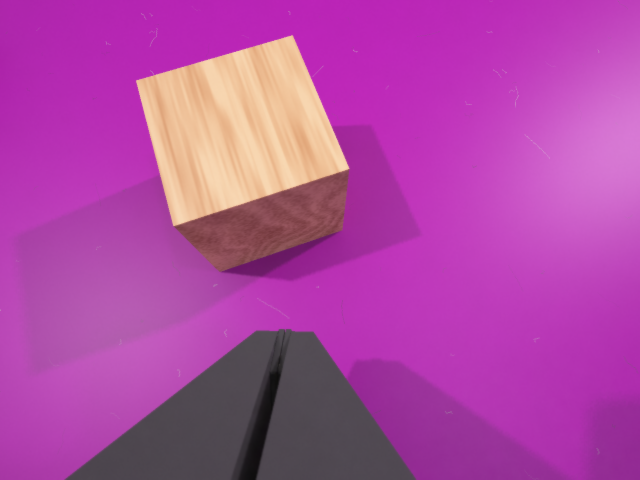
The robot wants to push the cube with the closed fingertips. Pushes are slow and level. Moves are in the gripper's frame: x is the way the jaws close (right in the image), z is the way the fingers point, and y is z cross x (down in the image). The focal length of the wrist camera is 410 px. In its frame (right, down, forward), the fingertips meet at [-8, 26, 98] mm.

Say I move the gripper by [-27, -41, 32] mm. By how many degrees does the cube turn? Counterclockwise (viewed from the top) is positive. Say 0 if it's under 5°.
-34

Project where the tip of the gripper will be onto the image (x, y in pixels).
[196, 156]

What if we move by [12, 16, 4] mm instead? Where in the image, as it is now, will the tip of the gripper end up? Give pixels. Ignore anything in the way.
[335, 392]

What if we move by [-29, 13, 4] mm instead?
[178, 380]

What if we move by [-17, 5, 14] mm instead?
[229, 332]

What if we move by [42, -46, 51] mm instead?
[430, 134]

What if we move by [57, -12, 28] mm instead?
[490, 260]

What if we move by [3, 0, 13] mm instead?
[301, 322]

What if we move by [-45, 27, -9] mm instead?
[100, 459]
